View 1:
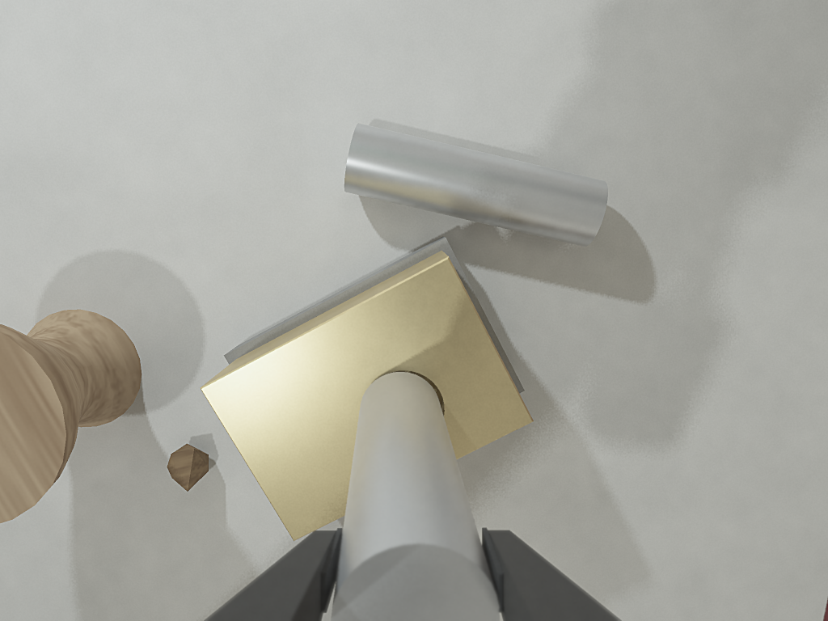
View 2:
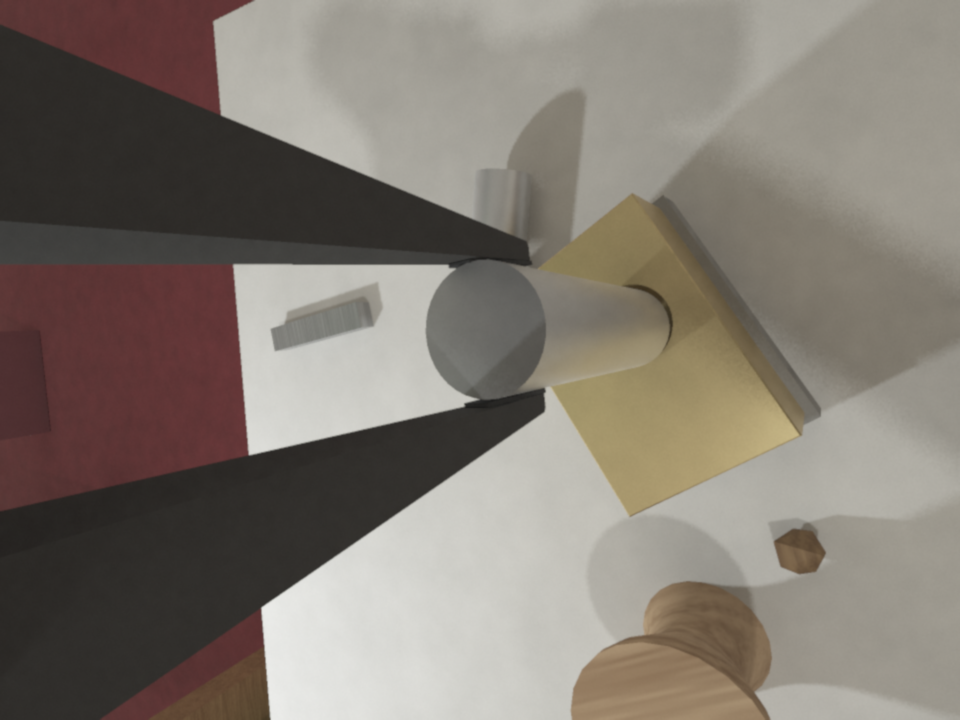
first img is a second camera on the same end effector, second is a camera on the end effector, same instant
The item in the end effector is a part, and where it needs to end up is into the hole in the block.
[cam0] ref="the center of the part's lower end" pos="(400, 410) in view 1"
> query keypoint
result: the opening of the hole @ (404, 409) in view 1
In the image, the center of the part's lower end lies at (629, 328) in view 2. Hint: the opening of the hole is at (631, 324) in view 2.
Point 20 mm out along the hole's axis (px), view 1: (403, 428)
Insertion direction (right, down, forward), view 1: [-0.01, -0.16, 0.99]
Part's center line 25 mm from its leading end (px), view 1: (401, 434)
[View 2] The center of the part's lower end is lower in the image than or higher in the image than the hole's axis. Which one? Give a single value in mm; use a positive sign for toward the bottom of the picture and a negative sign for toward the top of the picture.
1.5
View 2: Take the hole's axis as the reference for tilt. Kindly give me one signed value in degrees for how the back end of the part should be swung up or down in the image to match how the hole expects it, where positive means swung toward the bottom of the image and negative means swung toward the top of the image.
+2.5°
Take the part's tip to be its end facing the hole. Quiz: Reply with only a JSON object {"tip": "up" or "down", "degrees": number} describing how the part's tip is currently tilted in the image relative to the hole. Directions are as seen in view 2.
{"tip": "down", "degrees": 2.5}
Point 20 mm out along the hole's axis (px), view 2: (617, 326)
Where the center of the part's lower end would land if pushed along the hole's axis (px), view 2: (630, 328)
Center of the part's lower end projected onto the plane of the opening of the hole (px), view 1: (400, 408)
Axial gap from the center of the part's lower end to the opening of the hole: 2.6 mm
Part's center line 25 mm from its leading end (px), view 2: (609, 328)
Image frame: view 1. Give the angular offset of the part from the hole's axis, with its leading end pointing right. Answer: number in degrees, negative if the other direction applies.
-2.5
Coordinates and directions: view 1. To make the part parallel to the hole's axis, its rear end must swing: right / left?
Left
